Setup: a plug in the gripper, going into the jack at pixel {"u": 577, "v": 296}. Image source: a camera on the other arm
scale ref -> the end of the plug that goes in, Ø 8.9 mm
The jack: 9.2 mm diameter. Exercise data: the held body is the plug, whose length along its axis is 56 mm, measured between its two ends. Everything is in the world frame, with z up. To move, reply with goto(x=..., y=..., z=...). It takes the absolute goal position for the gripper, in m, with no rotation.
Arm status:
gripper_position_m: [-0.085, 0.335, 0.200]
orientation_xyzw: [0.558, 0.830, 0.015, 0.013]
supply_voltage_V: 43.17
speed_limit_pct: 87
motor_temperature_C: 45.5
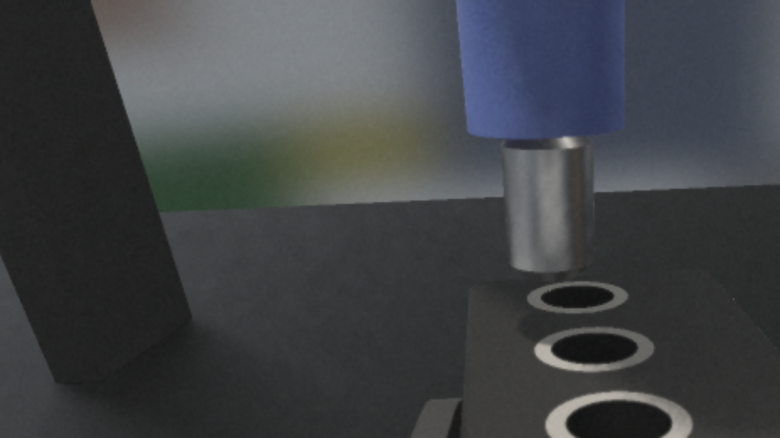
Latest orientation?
[0.558, 0.830, 0.015, 0.013]

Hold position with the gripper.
goto(x=-0.085, y=0.335, z=0.200)
